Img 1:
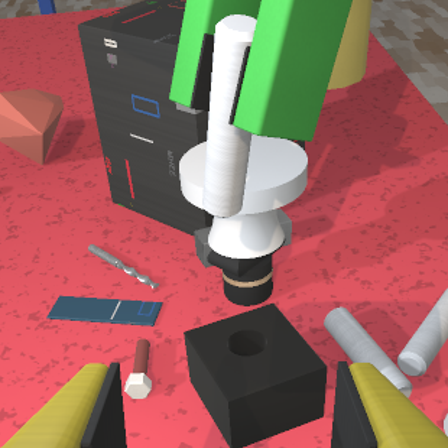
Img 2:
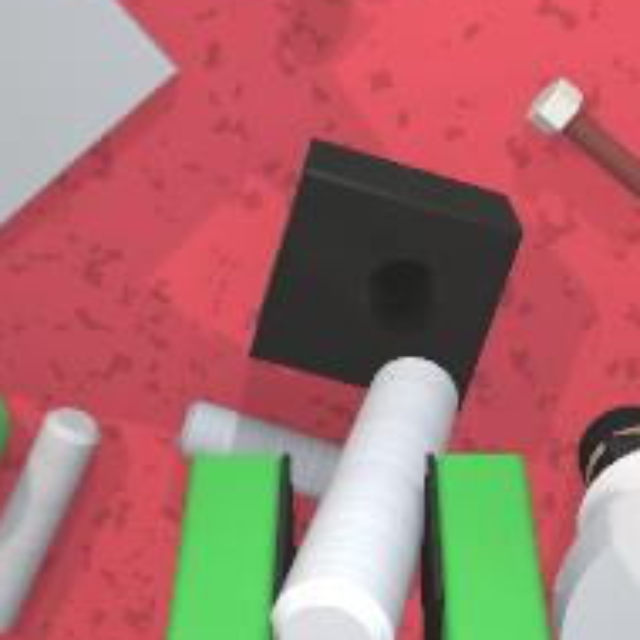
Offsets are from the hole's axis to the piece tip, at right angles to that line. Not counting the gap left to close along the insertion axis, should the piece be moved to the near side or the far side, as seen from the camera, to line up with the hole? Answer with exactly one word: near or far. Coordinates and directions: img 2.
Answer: far
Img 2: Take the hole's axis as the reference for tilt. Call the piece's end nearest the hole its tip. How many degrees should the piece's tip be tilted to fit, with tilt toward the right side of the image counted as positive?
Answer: -12°
